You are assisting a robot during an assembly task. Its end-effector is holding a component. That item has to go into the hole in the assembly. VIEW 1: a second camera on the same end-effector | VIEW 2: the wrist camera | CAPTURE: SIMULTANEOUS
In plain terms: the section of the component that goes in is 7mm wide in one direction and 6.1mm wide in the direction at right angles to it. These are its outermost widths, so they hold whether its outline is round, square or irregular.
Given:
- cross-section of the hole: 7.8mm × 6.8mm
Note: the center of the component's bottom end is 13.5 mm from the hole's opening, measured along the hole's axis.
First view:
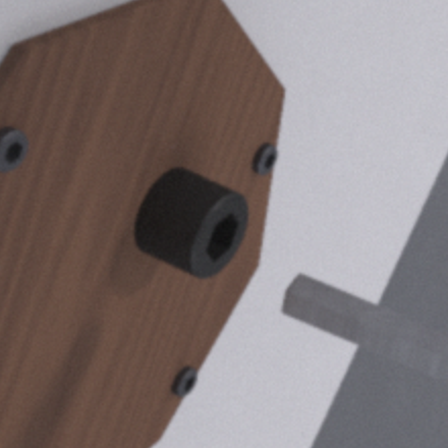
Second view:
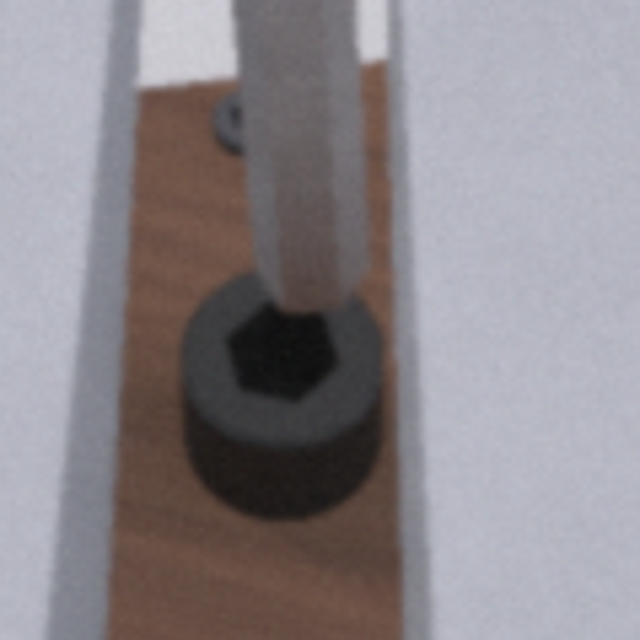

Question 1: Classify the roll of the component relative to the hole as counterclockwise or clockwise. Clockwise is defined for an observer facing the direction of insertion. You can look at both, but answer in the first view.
Counterclockwise

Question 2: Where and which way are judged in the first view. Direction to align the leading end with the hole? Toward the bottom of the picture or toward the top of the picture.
Up

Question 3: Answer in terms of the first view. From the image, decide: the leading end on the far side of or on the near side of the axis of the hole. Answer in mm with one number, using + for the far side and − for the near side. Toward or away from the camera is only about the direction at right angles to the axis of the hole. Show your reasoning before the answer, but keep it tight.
The first view: leading end at (293, 294), hole at (222, 237)
The second view: leading end at (312, 271), hole at (282, 352)
Let g be the gap along the axis, d the offset away from the first view's camera, and s the offset downward in the first view
s ≈ 3.0 mm
In the first view it looks 11.6 mm out along the axis: 0.9 g + 0.43 d = 11.6
In the second view it looks 1.9 mm across the axis (right is positive): 0.5 d + 0.87 s = 1.9
Solving: g = 13.6 mm, d = -1.4 mm
Answer: -1.4
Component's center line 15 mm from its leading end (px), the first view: (390, 334)
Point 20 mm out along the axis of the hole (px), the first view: (347, 295)
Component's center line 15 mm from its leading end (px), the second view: (302, 124)
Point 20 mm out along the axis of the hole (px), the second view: (281, 170)
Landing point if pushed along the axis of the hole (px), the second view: (312, 390)
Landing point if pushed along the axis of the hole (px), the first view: (208, 254)
